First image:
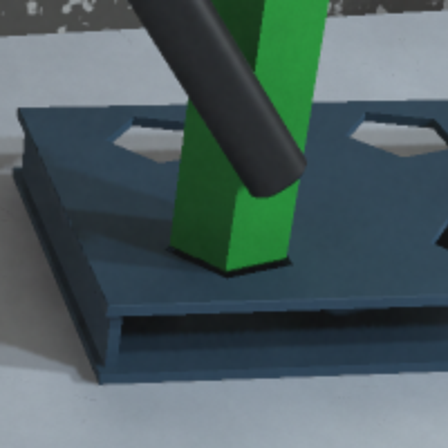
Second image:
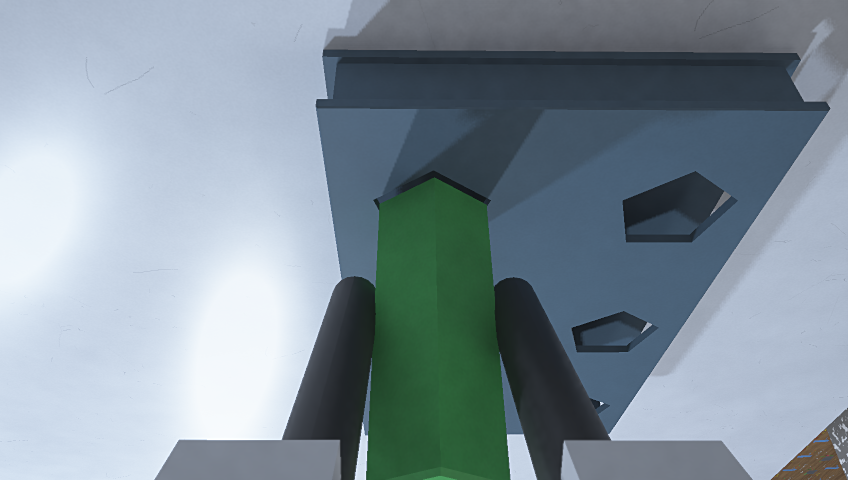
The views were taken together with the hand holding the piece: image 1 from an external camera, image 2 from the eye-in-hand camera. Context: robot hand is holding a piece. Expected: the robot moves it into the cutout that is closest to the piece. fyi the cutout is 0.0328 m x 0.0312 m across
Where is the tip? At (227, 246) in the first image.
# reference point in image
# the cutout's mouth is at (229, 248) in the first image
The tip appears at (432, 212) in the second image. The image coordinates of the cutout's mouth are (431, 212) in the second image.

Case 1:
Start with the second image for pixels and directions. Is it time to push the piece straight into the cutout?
Yes. It's lined up and straight, so guide it straight in.

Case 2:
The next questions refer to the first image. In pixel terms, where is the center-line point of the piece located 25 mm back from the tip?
(241, 156)

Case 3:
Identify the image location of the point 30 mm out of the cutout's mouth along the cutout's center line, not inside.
(246, 138)

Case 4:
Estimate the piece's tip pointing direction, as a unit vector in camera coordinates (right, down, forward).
[-0.03, 0.81, 0.59]

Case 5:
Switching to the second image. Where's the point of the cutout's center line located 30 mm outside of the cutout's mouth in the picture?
(434, 302)

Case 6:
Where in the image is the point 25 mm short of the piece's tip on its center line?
(433, 285)

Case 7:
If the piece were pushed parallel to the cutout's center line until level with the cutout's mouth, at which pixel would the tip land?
(432, 211)

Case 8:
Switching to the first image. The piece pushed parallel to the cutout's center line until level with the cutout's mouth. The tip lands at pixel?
(227, 247)

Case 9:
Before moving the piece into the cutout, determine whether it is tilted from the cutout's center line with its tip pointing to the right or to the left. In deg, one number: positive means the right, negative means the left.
0
